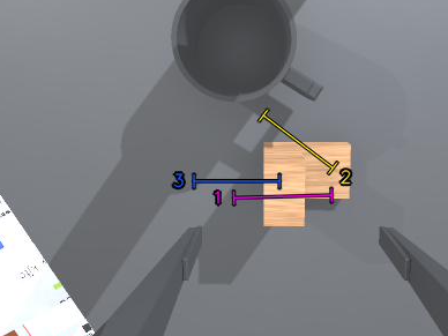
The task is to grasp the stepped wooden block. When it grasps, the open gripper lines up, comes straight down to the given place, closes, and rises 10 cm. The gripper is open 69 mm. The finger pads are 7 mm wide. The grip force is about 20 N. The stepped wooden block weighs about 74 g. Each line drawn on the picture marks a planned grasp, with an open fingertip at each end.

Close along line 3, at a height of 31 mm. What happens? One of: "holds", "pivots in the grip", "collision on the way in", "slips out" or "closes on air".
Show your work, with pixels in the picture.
Open fingertips: (194, 181) and (279, 181)
Way in: a finger hits the stepped wooden block at (284, 193).
Answer: collision on the way in
